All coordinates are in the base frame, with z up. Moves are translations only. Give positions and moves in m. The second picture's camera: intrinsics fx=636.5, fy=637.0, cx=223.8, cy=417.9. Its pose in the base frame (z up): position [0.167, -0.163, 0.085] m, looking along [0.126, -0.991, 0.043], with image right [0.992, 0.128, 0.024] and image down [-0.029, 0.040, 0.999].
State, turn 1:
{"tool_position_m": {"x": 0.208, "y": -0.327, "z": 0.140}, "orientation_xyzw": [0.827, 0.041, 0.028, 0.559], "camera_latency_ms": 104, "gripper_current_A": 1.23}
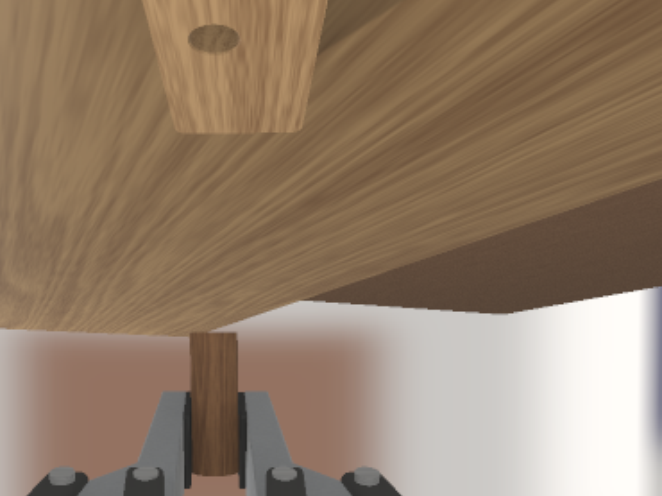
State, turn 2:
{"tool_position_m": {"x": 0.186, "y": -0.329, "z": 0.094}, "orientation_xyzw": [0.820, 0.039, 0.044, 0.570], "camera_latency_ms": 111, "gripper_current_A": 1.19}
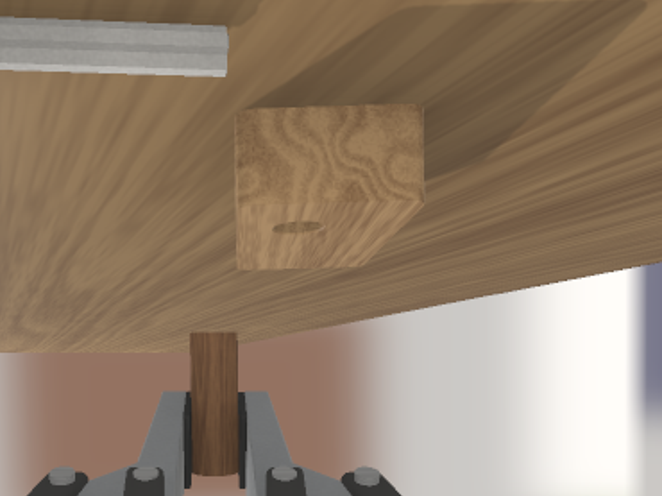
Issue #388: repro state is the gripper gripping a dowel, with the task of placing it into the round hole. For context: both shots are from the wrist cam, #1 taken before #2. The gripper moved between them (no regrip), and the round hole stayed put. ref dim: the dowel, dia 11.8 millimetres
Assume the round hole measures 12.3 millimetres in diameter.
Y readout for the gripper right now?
-0.329
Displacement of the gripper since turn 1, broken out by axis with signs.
{"x": -0.022, "y": -0.002, "z": -0.046}
